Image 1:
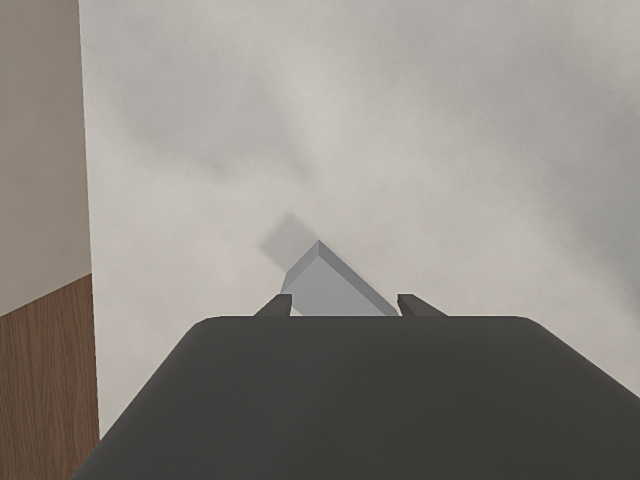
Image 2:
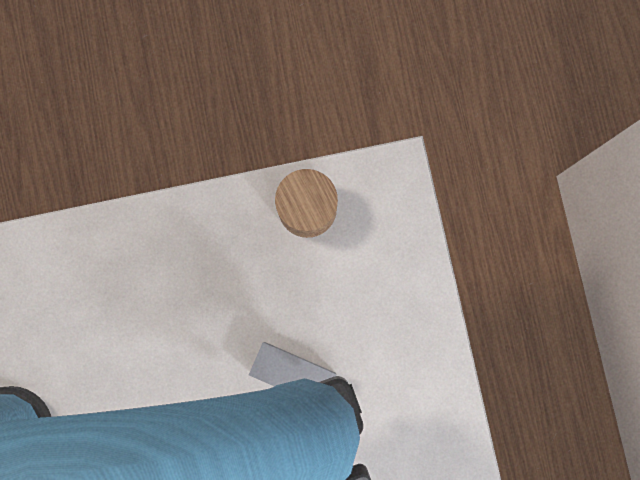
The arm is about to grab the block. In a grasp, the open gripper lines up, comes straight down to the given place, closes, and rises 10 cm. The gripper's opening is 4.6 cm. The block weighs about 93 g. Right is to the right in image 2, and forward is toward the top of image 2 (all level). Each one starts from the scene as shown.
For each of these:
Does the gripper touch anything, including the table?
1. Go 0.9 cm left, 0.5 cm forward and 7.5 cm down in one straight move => Yes
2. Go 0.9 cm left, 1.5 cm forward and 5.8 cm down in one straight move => Yes
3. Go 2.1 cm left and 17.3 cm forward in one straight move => No
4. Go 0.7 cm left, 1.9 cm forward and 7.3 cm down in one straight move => Yes
